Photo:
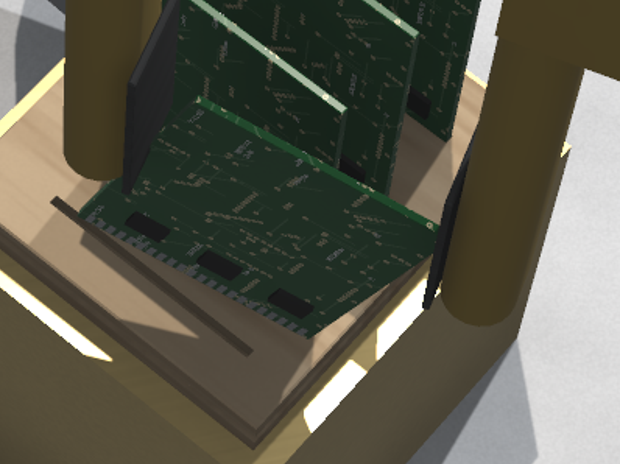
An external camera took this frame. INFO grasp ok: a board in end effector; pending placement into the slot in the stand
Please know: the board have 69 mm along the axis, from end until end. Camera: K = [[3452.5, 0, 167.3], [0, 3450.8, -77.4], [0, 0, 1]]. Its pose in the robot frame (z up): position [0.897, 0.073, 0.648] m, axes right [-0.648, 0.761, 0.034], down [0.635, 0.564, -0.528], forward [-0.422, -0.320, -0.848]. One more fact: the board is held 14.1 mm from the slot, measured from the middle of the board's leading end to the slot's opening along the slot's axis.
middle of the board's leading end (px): (194, 274)
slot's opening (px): (150, 275)
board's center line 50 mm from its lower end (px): (286, 199)
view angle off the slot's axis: 26 degrees
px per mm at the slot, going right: 5.6
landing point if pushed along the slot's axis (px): (191, 309)
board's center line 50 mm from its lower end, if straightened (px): (207, 137)
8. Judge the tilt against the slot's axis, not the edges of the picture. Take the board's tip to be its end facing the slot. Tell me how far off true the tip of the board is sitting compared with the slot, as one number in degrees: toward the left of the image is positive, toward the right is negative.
16°
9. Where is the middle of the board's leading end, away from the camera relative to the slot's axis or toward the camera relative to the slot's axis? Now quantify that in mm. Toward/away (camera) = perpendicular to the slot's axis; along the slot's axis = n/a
toward, 6.0 mm
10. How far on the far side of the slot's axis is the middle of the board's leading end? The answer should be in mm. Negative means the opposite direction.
-6.0
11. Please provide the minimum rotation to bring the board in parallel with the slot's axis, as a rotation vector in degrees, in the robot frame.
[19, 1, 0]
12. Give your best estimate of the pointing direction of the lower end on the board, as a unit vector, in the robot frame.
[0.02, -0.32, -0.95]
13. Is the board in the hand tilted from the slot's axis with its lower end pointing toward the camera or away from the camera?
away
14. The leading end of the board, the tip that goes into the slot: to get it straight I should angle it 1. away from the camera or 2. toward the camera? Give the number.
2
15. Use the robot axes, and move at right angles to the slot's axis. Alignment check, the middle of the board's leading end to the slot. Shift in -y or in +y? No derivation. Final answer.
-y
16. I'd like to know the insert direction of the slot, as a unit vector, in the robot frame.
[0.00, 0.00, -1.00]
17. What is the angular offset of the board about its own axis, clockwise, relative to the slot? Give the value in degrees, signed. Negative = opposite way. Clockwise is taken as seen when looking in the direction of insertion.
-18
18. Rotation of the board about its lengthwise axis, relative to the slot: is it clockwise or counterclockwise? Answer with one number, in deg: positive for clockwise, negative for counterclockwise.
-18
